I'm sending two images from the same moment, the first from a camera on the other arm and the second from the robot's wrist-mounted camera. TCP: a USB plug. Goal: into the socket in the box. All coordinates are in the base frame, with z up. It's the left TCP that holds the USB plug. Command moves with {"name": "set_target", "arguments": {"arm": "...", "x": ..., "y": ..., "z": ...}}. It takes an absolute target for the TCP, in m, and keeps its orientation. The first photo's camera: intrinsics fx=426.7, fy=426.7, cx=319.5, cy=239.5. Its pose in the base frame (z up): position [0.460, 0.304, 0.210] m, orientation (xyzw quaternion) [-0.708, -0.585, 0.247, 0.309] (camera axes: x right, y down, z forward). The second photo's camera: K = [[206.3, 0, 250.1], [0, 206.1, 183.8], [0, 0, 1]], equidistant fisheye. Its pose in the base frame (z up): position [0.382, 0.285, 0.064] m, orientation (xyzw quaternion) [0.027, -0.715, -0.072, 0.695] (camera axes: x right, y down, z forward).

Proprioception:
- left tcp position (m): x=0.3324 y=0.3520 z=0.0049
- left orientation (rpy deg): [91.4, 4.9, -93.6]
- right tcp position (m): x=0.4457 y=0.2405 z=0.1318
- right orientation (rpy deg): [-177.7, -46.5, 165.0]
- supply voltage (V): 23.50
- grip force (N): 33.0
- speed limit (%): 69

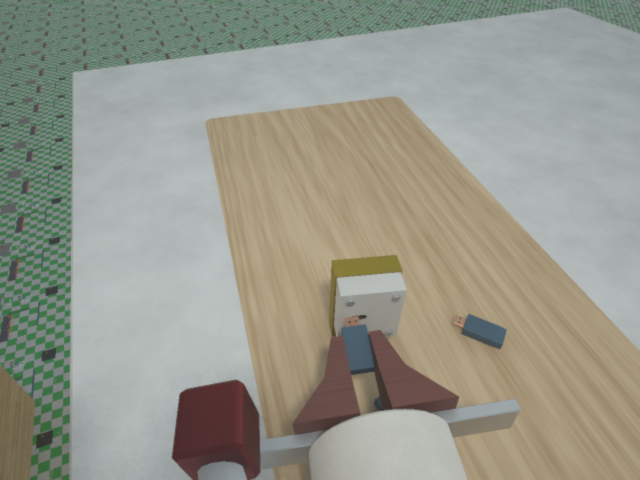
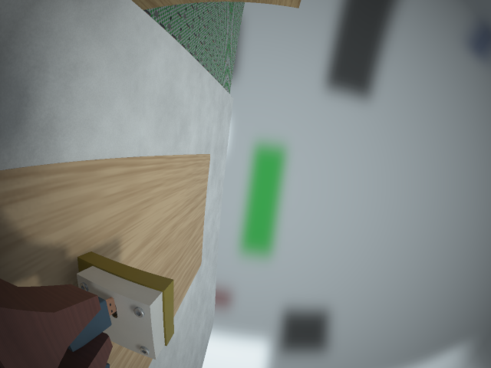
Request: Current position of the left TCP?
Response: x=0.3324 y=0.3520 z=0.0049
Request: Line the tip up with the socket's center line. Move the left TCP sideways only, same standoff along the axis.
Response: {"name": "set_target", "arguments": {"arm": "left", "x": 0.3327, "y": 0.3563, "z": 0.0039}}
